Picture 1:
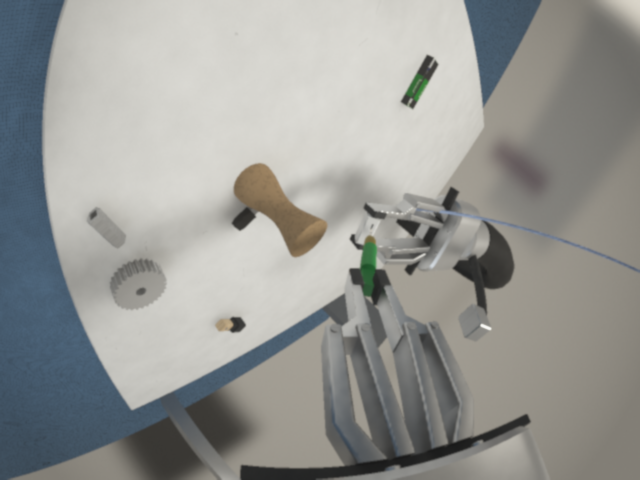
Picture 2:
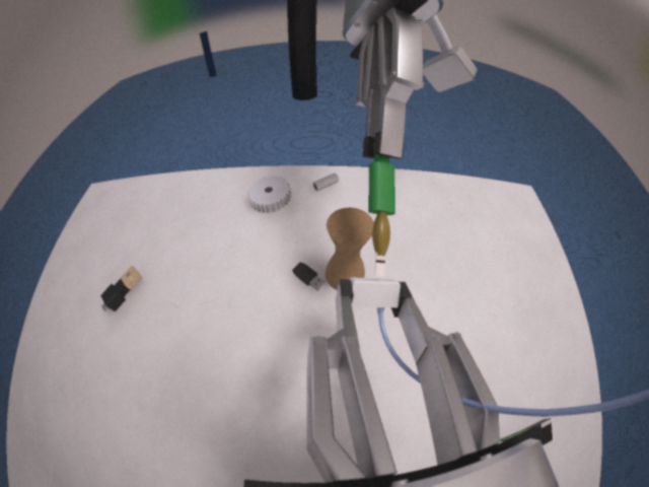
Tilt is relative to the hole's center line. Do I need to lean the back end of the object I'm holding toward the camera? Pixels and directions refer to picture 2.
Yes.

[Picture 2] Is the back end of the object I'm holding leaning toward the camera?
No.

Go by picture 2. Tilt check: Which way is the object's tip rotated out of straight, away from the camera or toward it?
The tip is rotated 8° toward the camera.

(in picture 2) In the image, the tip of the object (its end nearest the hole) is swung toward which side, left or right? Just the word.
right

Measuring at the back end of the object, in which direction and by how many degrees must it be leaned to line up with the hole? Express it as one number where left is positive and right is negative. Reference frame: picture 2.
-3°

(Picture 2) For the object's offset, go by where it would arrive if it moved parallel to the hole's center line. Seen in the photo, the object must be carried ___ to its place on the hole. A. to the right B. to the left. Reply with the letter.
A
